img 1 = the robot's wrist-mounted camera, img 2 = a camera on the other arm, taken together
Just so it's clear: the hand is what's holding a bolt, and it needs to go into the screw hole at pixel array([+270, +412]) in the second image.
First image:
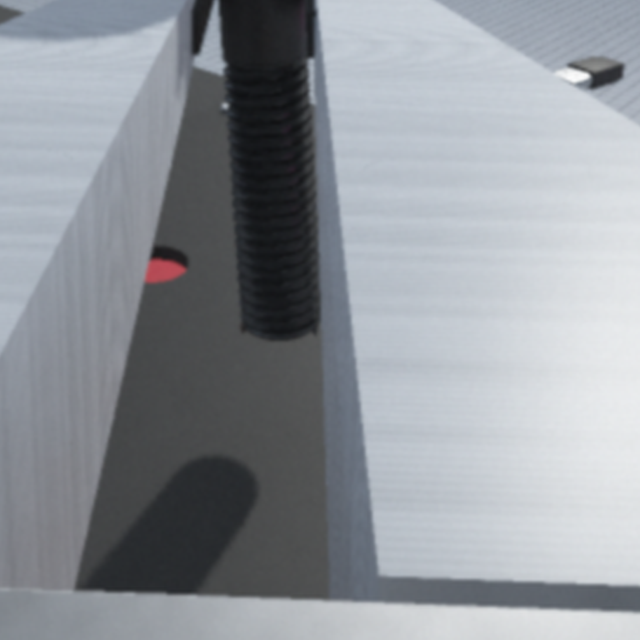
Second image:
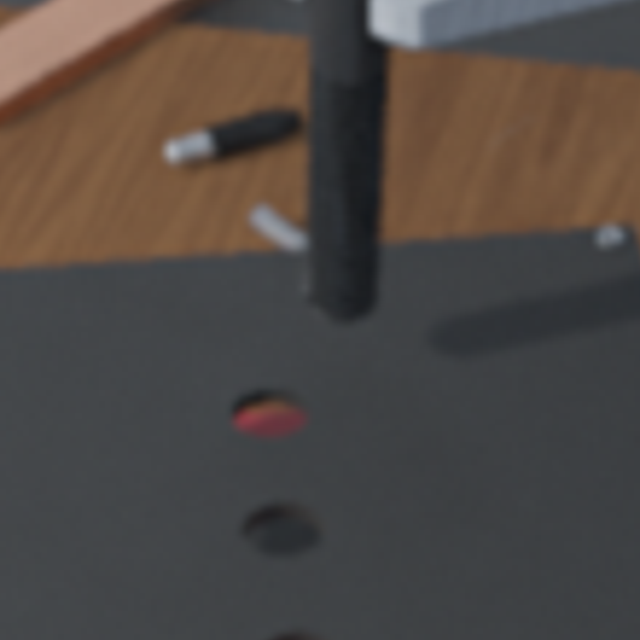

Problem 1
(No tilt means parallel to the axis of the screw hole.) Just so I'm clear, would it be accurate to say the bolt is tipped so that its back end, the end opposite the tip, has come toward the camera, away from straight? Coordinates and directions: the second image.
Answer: Yes
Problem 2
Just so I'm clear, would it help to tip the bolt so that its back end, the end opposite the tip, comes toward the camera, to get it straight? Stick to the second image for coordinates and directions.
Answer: No
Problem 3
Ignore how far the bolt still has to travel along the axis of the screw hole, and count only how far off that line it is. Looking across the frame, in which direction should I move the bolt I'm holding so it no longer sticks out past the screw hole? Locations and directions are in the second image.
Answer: To the left.
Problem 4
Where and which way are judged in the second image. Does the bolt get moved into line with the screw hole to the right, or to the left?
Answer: left
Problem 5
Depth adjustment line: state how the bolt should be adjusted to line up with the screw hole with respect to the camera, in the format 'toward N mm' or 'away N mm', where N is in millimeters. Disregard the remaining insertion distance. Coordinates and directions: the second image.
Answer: toward 11.5 mm
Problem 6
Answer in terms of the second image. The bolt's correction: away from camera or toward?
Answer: Toward the camera.
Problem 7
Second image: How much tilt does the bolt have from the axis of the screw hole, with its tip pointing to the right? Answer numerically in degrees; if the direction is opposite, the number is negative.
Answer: -3
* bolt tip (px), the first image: [281, 318]
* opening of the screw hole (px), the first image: [279, 326]
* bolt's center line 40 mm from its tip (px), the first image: [264, 52]
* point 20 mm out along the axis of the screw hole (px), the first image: [281, 212]
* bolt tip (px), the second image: [341, 301]
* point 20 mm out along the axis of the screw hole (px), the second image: [263, 301]
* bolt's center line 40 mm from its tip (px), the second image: [349, 59]
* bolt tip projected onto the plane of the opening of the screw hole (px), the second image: [343, 366]
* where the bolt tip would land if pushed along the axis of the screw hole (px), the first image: [280, 392]
